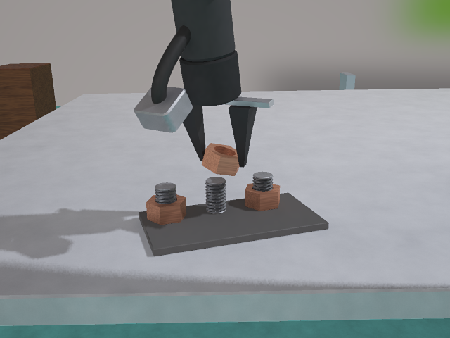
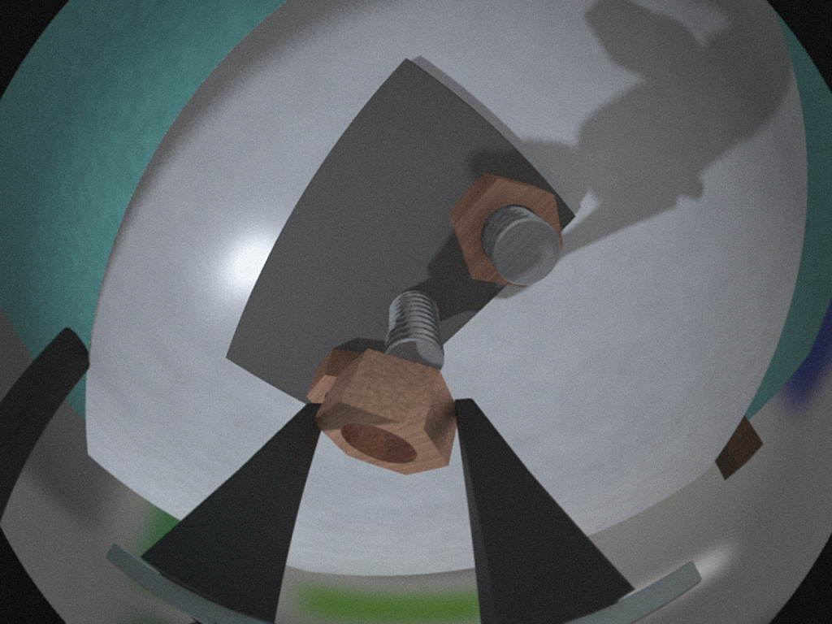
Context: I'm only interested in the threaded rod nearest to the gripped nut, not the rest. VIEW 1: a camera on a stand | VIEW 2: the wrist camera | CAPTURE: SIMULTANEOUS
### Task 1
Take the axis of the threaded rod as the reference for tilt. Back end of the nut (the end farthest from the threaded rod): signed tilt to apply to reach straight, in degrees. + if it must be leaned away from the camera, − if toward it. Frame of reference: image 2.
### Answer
-6°
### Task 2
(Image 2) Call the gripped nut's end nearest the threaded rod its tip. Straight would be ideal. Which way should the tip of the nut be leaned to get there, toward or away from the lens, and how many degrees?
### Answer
Away from the lens, 6°
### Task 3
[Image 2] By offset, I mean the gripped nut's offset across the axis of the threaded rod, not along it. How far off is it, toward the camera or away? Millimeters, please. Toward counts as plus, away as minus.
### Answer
-1.0 mm
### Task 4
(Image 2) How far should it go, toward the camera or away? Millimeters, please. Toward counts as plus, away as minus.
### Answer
+1.0 mm
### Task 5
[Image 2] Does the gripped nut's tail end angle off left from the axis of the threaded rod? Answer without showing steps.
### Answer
Yes
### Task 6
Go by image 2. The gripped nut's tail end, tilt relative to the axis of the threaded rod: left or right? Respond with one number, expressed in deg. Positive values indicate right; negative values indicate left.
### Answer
-15
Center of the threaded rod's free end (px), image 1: (215, 179)
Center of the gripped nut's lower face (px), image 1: (220, 167)
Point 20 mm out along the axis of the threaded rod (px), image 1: (215, 162)
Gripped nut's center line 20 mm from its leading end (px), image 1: (224, 151)
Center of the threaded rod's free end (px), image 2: (414, 363)
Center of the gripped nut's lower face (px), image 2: (397, 394)
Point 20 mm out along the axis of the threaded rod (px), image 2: (414, 404)
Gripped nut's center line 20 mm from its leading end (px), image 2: (378, 444)
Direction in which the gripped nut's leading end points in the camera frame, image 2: [0.25, -0.60, 0.76]
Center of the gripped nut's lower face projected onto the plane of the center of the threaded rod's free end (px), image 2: (398, 364)
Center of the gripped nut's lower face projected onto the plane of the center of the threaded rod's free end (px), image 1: (220, 180)
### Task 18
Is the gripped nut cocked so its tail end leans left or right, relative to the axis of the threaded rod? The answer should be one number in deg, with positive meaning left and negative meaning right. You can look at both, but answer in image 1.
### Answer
-15
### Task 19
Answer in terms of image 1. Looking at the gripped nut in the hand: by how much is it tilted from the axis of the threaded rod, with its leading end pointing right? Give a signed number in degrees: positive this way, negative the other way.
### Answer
-15
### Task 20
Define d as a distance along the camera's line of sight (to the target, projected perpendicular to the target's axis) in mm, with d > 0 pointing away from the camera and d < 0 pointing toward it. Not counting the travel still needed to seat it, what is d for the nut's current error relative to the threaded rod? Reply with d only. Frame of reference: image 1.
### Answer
-2.6
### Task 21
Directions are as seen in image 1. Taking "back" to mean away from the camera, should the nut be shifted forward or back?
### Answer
back
